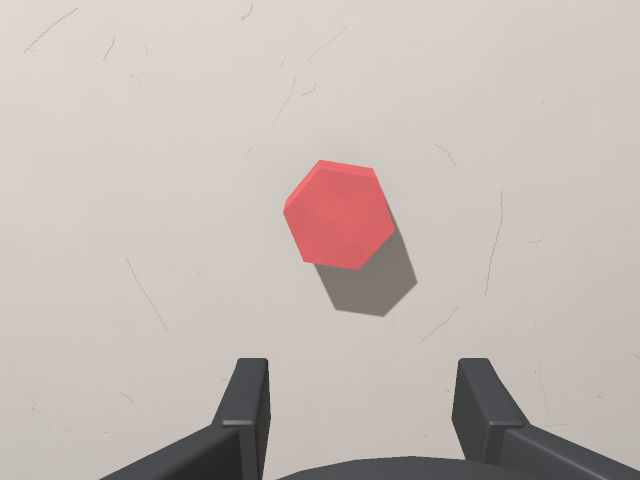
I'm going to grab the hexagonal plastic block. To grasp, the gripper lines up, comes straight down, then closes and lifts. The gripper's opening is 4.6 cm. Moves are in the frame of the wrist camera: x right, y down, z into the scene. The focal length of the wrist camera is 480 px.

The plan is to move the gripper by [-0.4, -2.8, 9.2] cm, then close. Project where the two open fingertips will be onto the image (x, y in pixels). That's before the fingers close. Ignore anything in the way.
[282, 262] and [386, 262]

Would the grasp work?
No
